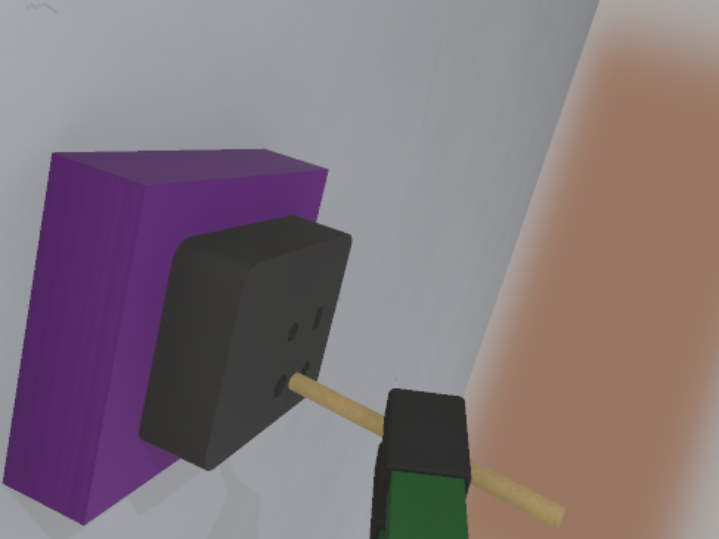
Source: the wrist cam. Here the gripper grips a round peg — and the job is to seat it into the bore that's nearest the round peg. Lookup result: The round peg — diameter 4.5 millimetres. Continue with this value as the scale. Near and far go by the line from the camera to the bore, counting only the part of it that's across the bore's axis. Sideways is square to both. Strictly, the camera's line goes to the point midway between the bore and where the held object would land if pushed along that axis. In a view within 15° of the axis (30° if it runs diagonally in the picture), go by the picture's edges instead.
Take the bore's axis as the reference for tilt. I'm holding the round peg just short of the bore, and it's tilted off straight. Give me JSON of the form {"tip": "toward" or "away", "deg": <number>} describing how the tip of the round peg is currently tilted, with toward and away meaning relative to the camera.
{"tip": "away", "deg": 10}

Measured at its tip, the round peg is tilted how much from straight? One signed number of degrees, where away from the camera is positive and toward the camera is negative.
+10°

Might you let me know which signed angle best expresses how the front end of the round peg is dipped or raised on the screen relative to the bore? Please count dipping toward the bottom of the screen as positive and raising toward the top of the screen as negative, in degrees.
-4°

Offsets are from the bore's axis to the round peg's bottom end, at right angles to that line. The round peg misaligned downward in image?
No

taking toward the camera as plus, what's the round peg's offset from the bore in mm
-2.1 mm
